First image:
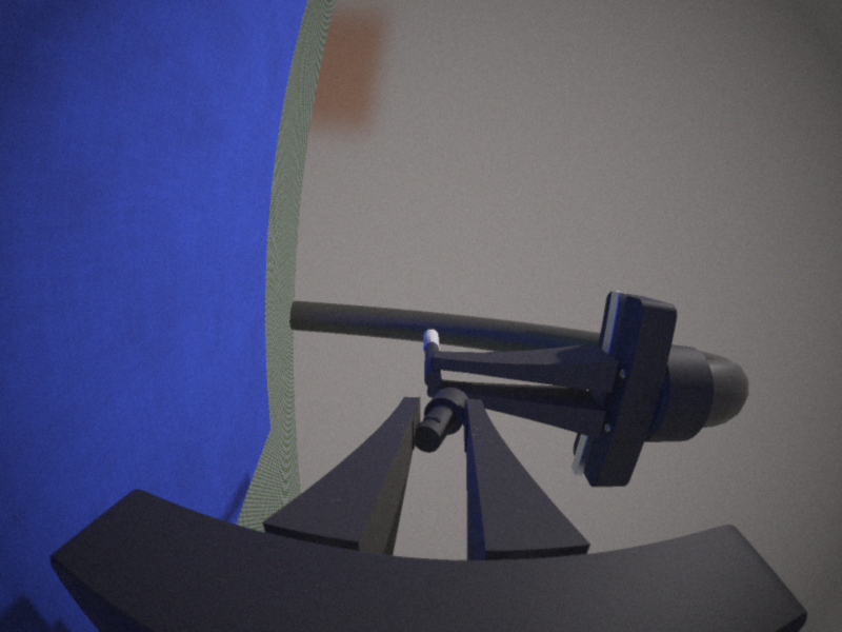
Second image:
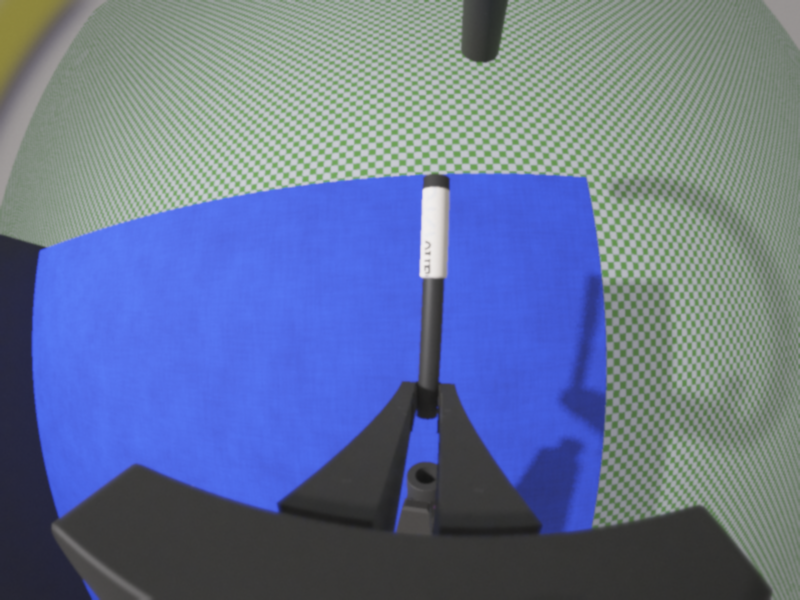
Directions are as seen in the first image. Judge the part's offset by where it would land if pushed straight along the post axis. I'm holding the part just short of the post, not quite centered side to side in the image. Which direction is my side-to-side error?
Rightward.
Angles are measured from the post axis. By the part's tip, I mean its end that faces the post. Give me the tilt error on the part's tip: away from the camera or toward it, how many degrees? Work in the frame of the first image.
Away from the camera, 3°
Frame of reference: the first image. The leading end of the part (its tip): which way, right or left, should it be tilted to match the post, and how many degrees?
Left, 20°
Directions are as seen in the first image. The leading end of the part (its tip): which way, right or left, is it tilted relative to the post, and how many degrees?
Right, 20°
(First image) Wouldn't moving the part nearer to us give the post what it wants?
Yes
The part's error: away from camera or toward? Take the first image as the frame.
Away from the camera.
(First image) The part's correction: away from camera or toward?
Toward the camera.
